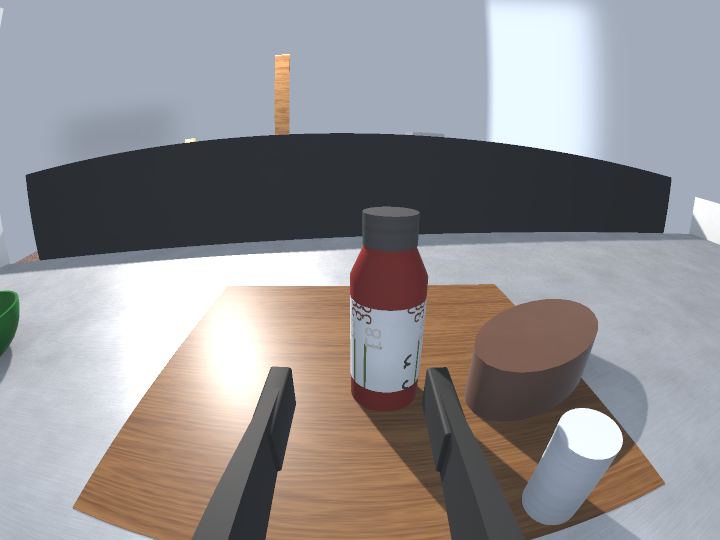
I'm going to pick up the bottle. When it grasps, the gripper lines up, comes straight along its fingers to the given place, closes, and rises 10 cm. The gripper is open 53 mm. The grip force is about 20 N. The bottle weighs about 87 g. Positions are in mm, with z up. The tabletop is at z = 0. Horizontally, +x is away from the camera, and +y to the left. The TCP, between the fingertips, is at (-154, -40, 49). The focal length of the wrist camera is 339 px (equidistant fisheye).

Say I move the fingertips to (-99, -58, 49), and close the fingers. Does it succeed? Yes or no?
Yes

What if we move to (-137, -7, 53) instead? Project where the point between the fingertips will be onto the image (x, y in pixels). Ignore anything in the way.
(285, 354)

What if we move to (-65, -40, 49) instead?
(359, 297)

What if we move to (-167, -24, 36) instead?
(319, 432)

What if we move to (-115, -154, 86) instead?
(575, 270)

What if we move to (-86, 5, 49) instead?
(283, 311)

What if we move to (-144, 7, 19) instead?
(262, 418)

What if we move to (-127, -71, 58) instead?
(426, 335)

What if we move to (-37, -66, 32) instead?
(395, 301)
